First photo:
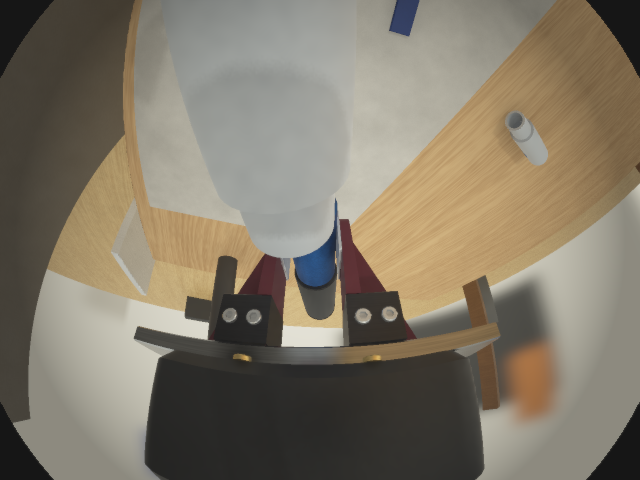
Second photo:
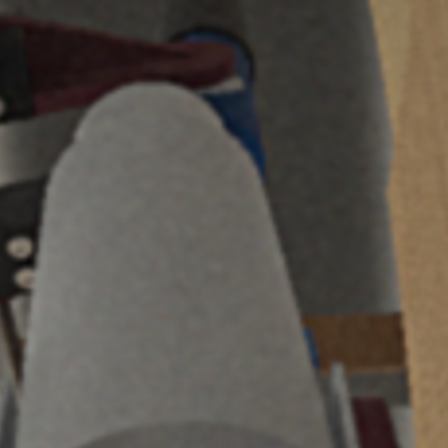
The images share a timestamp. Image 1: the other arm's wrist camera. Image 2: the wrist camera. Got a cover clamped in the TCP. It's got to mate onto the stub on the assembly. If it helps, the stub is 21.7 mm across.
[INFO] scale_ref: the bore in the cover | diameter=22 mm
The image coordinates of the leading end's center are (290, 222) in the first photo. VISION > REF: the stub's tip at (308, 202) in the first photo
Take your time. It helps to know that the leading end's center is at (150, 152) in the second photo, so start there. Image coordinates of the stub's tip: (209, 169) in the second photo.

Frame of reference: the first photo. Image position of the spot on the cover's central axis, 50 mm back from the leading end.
(265, 60)
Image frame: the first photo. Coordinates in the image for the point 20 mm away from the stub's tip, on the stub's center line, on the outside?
(303, 157)
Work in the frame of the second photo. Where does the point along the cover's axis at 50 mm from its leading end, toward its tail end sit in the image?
(161, 305)
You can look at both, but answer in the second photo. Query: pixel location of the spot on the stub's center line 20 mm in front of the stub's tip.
(212, 221)
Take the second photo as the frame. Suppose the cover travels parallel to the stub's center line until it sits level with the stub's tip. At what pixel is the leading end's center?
(150, 149)
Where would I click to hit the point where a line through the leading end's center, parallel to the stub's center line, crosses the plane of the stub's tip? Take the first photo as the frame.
(291, 225)
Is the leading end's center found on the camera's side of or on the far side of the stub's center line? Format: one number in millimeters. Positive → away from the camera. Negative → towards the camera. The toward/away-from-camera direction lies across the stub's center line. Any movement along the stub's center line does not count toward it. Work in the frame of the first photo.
-9.7
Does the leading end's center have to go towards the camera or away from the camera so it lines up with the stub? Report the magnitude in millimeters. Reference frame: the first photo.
Away, 9.7 mm
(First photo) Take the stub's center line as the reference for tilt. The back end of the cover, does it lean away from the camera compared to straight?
Yes
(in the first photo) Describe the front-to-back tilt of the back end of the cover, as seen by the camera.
Leaning away from the camera
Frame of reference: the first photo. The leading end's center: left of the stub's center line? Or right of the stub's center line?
Left
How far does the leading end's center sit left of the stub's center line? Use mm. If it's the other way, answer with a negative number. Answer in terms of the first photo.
7.1
